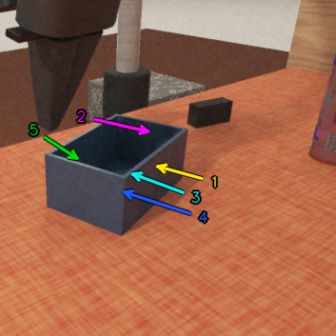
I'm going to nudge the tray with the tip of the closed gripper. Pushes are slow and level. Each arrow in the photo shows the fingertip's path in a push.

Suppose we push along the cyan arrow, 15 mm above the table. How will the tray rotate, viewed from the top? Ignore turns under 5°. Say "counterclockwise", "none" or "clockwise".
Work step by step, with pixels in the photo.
The push goes from [183, 192] to [132, 174].
In the photo, it goes mostly left.
The center of mass is at [118, 172]. Projected to the push's height, it's at [118, 180].
The push's line passes above the center of mass.
Pushing left, above the center of mass, turns it counterclockwise.
Answer: counterclockwise
